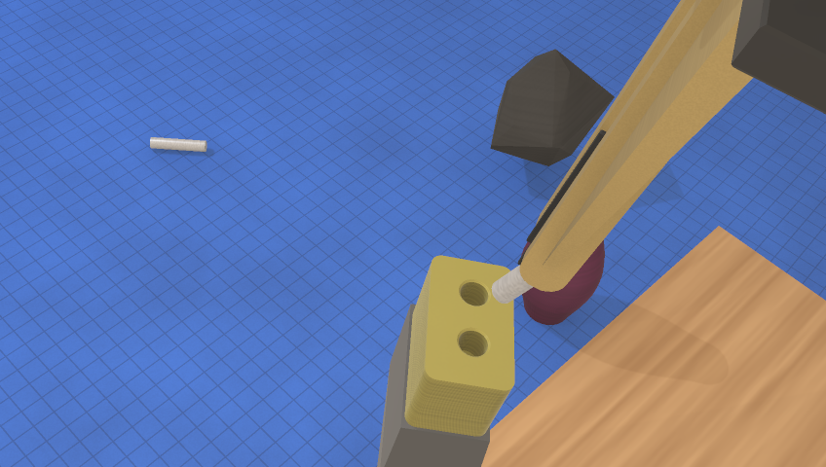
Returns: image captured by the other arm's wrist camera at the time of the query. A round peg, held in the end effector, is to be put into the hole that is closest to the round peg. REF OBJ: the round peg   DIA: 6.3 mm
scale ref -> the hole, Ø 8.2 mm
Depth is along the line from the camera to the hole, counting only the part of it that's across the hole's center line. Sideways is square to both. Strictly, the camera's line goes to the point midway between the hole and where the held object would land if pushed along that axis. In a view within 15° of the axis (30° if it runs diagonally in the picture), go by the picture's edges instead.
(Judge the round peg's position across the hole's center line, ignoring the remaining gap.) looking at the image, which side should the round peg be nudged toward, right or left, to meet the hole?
left
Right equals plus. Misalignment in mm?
0.9 mm
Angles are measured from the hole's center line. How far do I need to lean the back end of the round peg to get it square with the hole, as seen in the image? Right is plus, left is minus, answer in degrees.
-19.8°
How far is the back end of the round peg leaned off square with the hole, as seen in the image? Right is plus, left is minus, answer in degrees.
19.8°
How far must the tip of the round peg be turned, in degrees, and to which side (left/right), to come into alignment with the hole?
19.8 degrees, right
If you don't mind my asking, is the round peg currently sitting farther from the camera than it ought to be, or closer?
farther
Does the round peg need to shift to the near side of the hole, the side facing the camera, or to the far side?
near
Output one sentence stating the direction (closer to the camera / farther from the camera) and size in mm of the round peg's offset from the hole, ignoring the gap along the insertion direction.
The round peg is 3.4 mm farther from the camera.
